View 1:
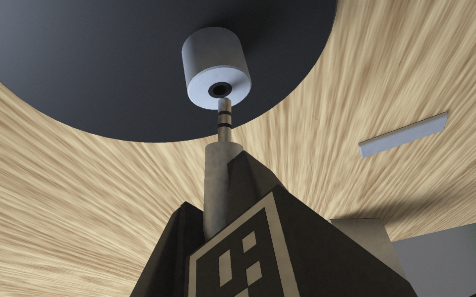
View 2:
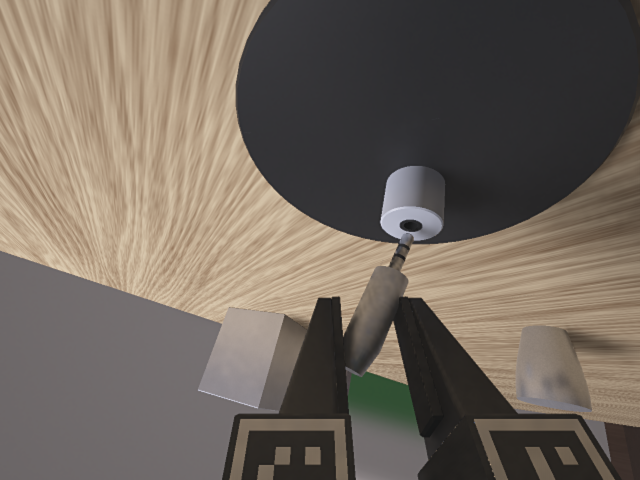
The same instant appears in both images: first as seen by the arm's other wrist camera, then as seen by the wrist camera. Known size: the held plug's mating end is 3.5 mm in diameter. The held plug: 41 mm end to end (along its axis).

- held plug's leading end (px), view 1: (224, 99)
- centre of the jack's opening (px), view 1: (220, 90)
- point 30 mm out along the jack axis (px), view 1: (242, 190)
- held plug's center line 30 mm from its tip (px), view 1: (223, 211)
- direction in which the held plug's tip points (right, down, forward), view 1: [-0.01, -0.94, 0.35]
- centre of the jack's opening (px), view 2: (410, 225)
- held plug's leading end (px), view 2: (408, 235)
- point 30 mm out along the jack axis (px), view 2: (400, 327)
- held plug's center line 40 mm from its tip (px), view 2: (351, 366)
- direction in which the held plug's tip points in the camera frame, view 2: [0.46, -0.80, 0.38]
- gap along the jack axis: 0.27 cm
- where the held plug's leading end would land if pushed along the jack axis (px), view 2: (409, 227)
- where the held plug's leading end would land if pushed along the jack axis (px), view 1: (223, 91)
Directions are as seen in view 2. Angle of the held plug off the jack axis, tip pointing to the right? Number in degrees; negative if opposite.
14.5
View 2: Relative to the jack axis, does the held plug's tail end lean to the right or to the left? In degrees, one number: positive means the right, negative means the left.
-14.5
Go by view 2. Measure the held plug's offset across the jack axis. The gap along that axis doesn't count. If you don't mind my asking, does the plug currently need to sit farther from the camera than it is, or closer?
closer
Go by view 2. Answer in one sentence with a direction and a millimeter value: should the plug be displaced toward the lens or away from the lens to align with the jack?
It should be displaced 1.1 mm toward the lens.
